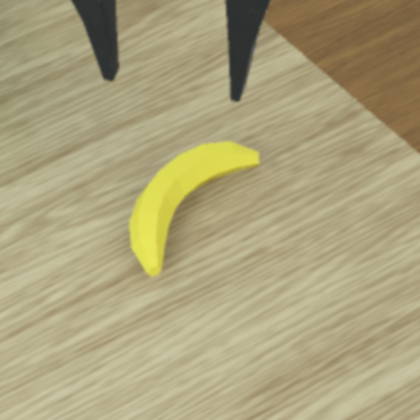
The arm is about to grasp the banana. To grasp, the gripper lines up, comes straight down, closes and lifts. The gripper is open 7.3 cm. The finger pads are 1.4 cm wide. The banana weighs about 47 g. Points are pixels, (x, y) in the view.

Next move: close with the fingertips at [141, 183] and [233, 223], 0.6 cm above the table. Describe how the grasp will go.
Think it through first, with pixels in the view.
Way in: clear.
The fingers overlap it by 1.7 cm from their tips.
Width at the pads: 2.7 cm
Once gripped, the pads press on it head-on.
Weight: about 47 g
Center of mass: [177, 192], 0.7 cm horizontally from the middle of where it's gripped
The pads can hold that.
Answer: It's held firmly, and lifts cleanly.
